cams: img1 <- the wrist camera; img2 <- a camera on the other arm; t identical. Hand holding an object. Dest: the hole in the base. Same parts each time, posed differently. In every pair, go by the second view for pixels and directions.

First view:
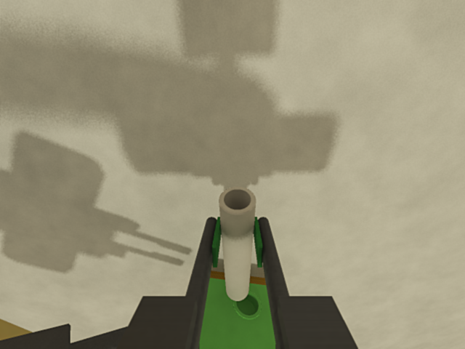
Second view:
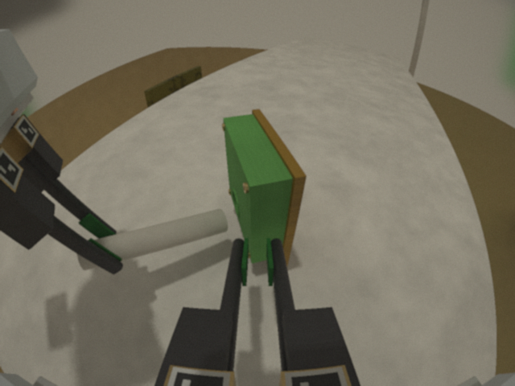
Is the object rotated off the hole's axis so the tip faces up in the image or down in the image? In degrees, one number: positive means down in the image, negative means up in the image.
-3

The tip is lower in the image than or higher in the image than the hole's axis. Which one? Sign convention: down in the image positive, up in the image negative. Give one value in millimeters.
+12

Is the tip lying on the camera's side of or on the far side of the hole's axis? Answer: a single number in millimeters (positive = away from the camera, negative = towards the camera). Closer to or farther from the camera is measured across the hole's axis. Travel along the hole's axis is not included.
-5

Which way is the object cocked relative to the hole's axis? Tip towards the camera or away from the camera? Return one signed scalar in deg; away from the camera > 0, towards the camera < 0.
+18
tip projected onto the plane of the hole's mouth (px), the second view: (238, 216)

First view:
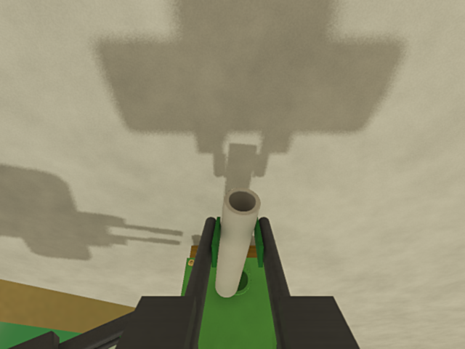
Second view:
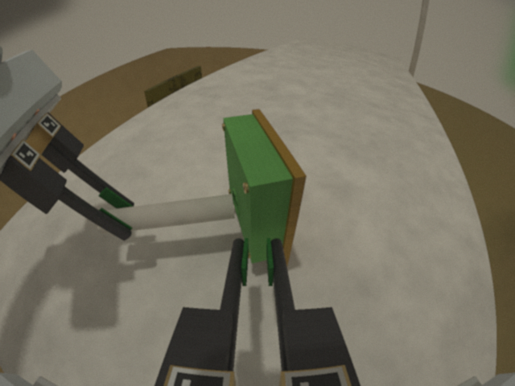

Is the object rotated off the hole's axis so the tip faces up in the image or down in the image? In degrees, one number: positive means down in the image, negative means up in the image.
+4

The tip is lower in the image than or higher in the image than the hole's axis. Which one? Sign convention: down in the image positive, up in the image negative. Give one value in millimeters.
+2

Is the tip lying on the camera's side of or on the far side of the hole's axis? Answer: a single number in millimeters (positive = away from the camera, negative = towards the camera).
-11

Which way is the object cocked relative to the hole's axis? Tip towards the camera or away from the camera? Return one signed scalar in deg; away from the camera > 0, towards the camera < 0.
-4
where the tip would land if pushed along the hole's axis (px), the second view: (236, 205)

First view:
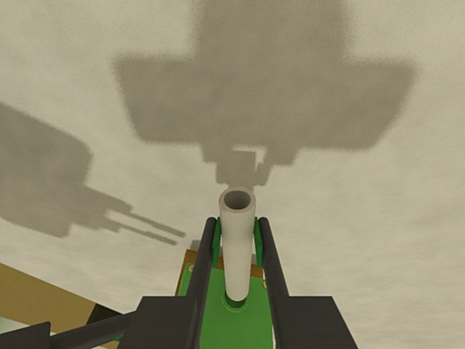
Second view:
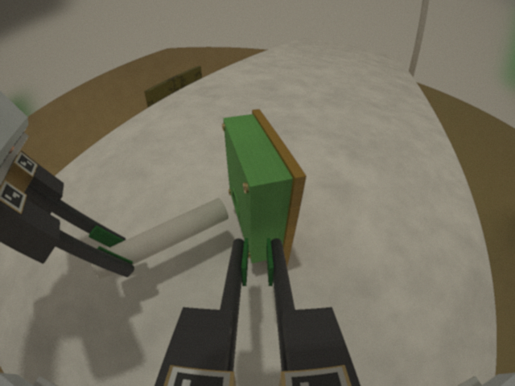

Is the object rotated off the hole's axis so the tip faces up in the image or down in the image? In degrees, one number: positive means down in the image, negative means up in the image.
-13

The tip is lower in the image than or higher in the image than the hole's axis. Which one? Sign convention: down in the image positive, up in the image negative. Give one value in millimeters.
+3

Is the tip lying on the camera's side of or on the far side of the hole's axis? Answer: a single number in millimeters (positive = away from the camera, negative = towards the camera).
0

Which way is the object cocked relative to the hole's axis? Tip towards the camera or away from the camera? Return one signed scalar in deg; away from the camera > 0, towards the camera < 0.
+13
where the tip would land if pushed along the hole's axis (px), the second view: (235, 206)

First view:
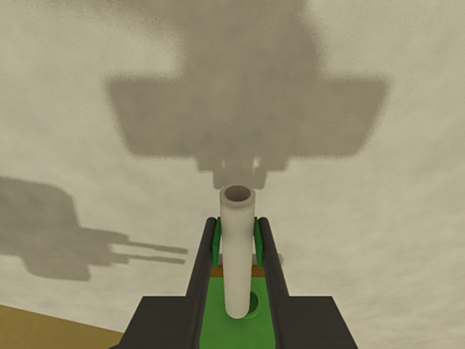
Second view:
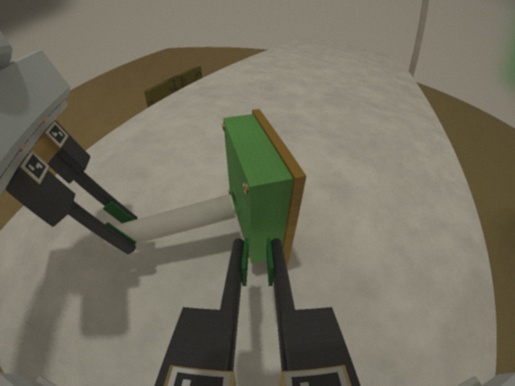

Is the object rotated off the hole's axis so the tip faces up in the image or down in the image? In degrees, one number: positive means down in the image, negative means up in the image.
-4

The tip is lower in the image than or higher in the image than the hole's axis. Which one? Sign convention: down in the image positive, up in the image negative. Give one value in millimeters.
+2

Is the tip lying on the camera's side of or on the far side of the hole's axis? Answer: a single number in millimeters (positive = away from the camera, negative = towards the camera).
-9

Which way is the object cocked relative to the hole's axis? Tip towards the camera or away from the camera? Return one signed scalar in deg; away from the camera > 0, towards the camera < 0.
-4
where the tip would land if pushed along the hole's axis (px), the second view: (236, 205)

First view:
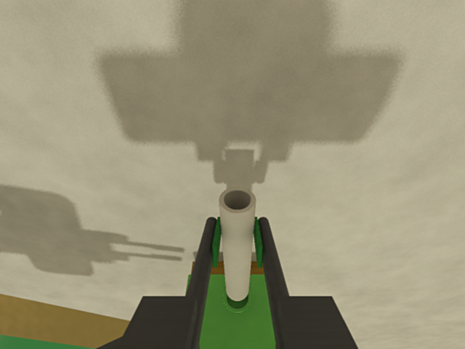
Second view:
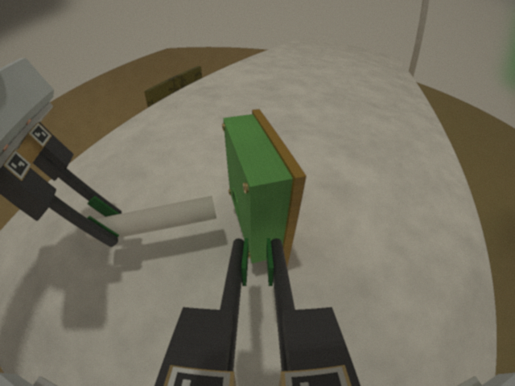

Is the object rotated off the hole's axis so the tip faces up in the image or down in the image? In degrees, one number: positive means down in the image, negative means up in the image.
0

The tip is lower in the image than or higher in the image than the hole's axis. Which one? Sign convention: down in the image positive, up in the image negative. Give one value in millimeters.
0

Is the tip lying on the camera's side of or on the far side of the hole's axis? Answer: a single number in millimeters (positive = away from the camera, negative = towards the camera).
0

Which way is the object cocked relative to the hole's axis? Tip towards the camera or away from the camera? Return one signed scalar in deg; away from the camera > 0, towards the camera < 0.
0
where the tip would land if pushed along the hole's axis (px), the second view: (235, 203)

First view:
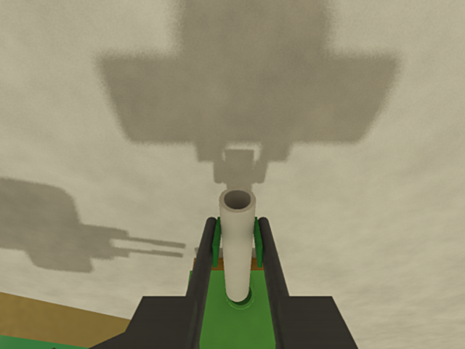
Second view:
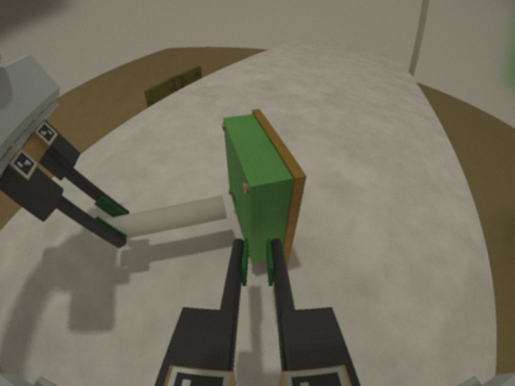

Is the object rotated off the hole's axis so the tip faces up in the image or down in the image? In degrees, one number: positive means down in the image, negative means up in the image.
0

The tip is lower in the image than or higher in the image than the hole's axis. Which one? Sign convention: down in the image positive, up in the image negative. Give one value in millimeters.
+1

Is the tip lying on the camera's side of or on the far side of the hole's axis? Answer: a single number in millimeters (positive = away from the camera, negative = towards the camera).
-2

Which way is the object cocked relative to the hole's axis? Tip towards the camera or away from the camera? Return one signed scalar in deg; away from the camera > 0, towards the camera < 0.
0
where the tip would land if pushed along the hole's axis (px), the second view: (235, 204)
